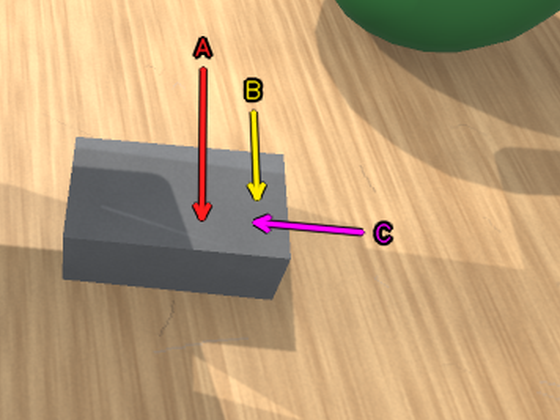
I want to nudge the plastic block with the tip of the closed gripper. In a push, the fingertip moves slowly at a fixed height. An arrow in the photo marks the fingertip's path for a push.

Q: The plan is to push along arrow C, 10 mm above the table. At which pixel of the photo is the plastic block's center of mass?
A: (172, 217)

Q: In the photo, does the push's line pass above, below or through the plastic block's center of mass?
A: Through it

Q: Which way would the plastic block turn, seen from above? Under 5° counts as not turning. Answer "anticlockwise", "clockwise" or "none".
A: none
